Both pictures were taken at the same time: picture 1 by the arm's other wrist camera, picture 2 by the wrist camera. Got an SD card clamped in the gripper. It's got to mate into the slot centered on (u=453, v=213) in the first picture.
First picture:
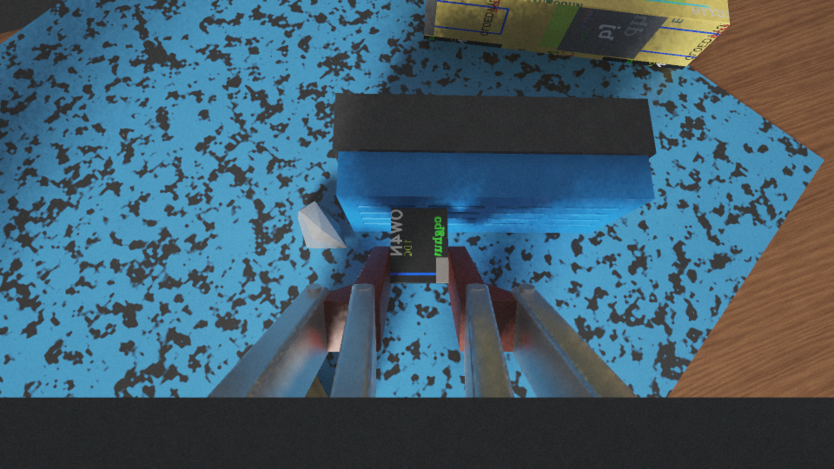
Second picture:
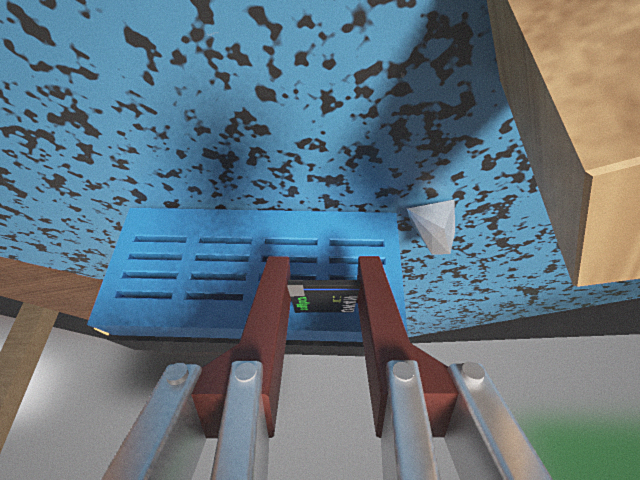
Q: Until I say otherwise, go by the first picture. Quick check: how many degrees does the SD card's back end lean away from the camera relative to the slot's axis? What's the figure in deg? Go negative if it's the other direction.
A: 0.0
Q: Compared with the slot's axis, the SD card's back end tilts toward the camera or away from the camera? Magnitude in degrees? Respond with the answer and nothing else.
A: 0.0 degrees
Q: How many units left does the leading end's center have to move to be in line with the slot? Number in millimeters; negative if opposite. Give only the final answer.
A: -15
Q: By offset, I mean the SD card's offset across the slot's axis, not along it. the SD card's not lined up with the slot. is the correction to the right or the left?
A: to the right
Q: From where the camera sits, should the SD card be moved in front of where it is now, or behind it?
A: behind
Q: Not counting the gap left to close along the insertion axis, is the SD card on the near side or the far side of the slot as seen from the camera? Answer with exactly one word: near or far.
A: near
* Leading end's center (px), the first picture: (419, 208)
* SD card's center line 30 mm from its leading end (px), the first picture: (419, 278)
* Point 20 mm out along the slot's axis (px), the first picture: (454, 255)
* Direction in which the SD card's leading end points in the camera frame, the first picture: [0.00, -0.97, 0.24]
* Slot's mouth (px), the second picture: (287, 277)
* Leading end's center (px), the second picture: (324, 310)
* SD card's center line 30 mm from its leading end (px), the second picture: (323, 284)
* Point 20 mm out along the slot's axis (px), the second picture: (282, 259)
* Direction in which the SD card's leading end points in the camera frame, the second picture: [0.01, 0.48, 0.88]
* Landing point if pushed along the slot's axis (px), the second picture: (324, 312)
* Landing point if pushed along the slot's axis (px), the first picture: (419, 202)
